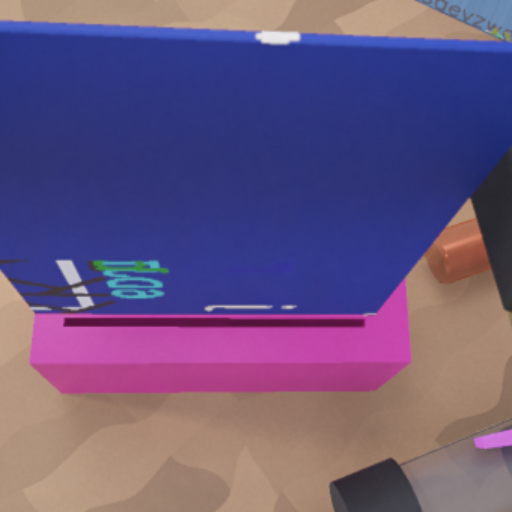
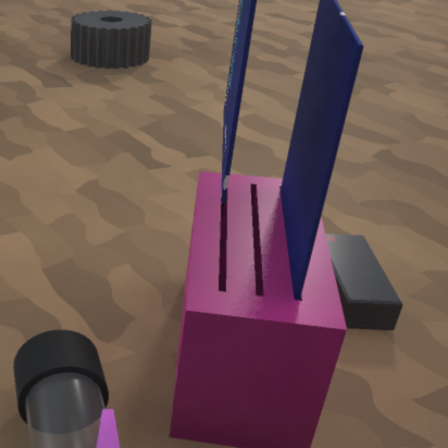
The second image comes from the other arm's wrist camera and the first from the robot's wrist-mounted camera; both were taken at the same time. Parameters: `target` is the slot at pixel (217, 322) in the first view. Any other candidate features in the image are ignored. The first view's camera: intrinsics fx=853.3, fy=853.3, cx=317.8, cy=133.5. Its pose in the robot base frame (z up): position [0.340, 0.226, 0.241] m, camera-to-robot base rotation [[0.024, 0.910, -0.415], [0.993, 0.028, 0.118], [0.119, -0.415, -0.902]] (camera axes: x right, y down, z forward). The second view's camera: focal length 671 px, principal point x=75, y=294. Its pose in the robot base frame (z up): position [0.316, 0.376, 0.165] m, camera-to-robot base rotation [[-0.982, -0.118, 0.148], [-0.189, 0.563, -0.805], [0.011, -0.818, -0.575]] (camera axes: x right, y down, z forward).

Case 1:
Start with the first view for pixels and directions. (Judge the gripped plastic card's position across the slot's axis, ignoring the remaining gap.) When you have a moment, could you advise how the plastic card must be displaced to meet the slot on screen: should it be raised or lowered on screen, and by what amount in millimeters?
Raised, 2.6 mm
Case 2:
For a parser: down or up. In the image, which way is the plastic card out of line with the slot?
down
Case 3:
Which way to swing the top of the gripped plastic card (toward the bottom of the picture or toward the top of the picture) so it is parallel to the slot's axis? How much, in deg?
0°
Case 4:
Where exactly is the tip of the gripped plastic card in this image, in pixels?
x=209, y=312
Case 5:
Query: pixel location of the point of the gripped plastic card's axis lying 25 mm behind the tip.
x=210, y=270
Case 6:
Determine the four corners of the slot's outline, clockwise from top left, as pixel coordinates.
x=68, y=317, x=361, y=318, x=361, y=327, x=67, y=327
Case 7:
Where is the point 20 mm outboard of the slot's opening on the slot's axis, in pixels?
x=219, y=296
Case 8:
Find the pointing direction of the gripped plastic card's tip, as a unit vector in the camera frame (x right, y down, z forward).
[-0.12, 0.41, 0.90]
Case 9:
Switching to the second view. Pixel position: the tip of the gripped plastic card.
x=224, y=149
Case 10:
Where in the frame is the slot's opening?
x=223, y=229
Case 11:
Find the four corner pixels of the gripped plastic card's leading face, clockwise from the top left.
x=223, y=111, x=227, y=111, x=225, y=200, x=220, y=199
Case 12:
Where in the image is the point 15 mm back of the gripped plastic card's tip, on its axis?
x=233, y=84
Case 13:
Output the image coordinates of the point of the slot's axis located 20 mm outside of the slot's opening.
x=235, y=152
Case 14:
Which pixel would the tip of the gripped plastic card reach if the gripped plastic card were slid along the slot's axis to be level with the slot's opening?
x=213, y=225
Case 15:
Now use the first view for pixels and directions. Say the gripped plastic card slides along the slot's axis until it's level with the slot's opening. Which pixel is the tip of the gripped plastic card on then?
x=208, y=336
